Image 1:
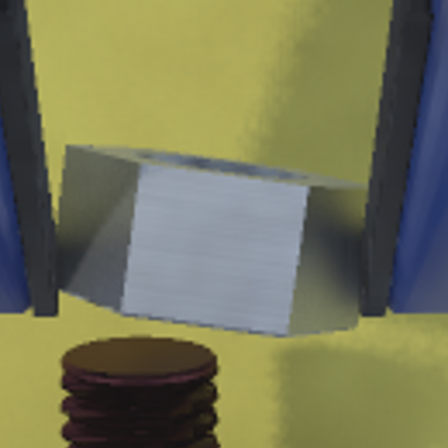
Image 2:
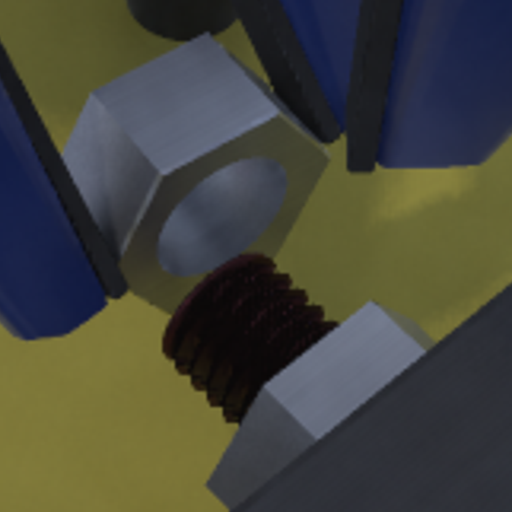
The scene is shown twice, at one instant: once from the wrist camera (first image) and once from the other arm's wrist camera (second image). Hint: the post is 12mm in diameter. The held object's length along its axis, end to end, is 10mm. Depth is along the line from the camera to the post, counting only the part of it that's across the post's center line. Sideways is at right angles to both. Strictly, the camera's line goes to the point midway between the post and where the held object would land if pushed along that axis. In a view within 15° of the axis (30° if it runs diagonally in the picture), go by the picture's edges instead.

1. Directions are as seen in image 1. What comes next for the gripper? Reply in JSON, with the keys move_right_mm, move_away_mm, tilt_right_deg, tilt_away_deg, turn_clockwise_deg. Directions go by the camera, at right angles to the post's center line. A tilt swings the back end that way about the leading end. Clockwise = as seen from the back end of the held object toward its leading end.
{"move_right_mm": -4.6, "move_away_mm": 3.2, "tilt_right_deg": -8, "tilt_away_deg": -6, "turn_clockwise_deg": 0}
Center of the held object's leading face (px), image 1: (202, 308)
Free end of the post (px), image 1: (138, 354)
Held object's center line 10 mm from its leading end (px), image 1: (222, 168)
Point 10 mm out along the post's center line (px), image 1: (137, 220)
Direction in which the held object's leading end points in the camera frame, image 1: [-0.14, 0.98, 0.15]
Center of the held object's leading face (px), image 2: (222, 217)
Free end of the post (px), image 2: (212, 303)
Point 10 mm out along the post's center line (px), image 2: (132, 223)
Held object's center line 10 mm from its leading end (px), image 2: (155, 139)
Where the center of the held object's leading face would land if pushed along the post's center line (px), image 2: (257, 251)
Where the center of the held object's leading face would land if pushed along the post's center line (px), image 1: (202, 366)
